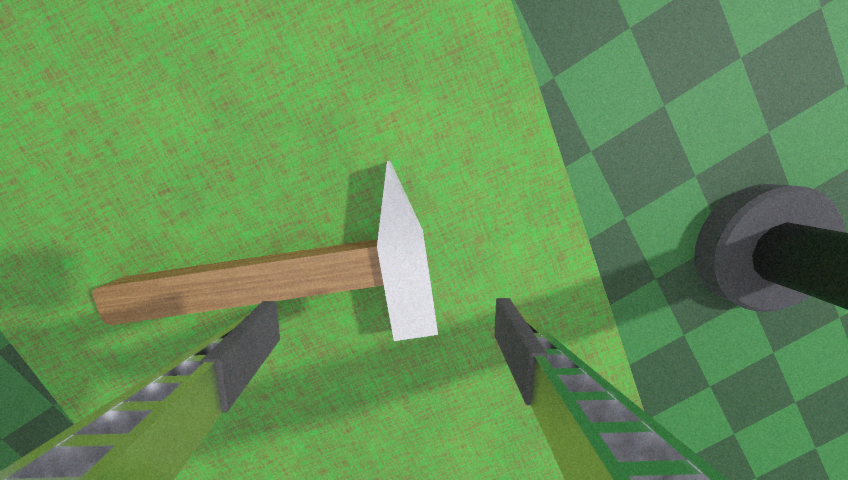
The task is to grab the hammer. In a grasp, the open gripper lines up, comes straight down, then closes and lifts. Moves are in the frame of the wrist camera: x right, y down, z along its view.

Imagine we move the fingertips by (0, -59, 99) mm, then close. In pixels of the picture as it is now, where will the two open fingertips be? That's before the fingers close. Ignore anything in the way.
(341, 195) and (465, 195)

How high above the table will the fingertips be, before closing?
10 mm

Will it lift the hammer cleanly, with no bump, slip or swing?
No.

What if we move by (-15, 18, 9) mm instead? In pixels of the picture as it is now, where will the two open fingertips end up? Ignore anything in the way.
(249, 360) and (452, 356)

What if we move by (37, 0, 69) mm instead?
(393, 292) and (534, 291)

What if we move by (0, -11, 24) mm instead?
(300, 283) and (484, 281)

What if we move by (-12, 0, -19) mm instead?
(218, 333) and (470, 329)
